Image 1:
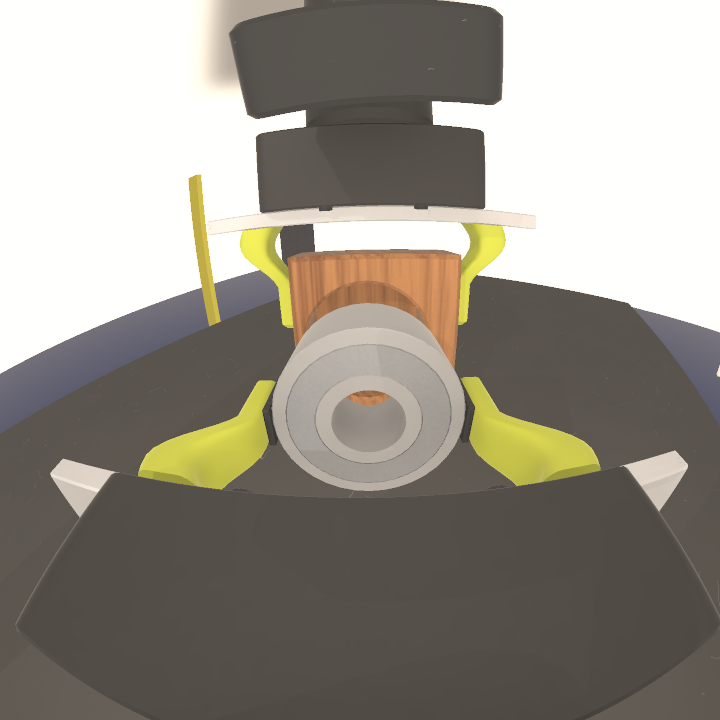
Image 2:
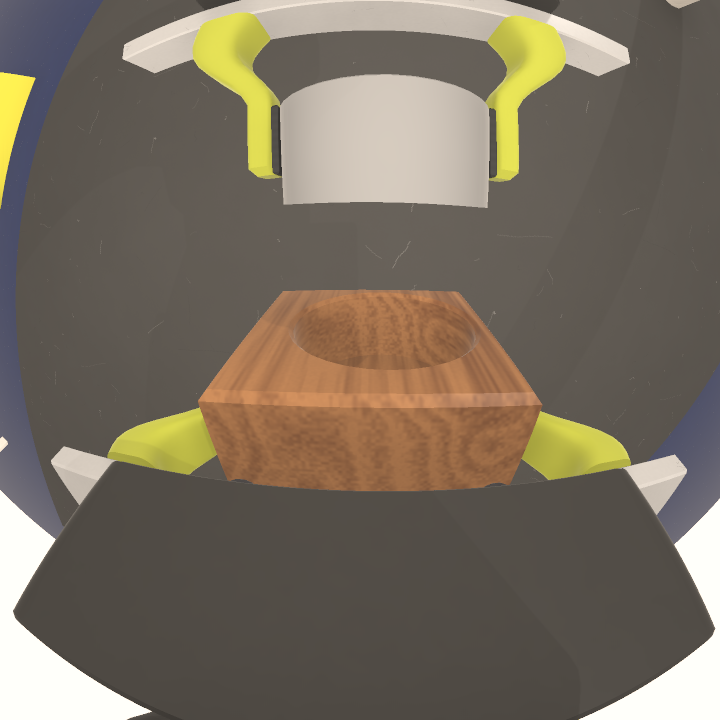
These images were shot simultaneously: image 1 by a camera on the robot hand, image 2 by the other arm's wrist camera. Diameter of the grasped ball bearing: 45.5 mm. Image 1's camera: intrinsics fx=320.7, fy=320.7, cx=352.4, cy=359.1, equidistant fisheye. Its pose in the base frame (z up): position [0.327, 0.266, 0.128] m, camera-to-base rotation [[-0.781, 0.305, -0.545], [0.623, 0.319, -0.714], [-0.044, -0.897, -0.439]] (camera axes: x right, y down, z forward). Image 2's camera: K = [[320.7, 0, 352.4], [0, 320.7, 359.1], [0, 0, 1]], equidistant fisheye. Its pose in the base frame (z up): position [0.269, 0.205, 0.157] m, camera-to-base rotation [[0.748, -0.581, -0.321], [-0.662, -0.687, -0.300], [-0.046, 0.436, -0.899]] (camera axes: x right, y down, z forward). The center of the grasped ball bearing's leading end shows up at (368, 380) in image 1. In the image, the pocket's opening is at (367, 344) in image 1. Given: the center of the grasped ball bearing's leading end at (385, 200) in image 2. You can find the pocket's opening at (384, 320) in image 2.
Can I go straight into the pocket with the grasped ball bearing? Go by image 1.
Yes. It's lined up and straight, so guide it straight in.
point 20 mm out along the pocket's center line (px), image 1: (367, 366)
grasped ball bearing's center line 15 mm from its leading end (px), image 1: (368, 406)
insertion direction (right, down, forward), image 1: [0.04, -0.39, 0.92]
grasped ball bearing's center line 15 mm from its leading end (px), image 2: (384, 137)
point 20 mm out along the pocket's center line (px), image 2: (386, 242)
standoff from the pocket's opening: 29.8 mm
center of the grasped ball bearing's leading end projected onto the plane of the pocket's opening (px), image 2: (384, 320)
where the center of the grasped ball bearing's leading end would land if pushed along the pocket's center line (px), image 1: (367, 344)

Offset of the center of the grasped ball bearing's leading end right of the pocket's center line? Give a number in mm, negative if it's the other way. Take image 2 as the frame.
-0.2
